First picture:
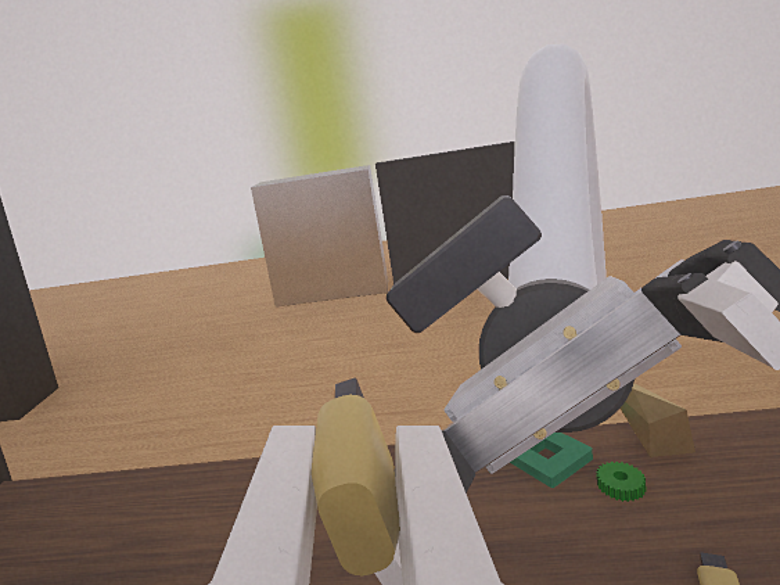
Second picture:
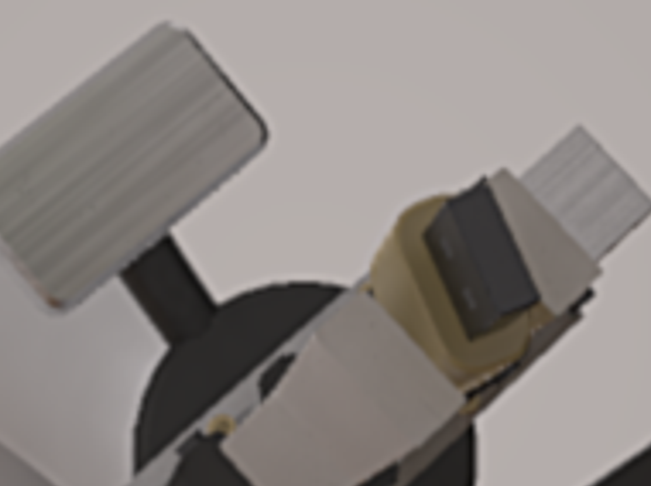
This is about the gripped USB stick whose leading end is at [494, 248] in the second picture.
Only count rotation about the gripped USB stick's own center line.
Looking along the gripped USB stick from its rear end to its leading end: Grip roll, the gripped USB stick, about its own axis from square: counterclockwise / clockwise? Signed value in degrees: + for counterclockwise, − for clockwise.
20
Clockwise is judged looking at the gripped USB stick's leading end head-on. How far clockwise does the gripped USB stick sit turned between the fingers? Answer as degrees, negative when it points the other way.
20
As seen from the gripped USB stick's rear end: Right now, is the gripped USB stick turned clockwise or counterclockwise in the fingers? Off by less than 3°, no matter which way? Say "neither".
counterclockwise
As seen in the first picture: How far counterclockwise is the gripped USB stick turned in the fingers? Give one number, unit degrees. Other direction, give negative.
20
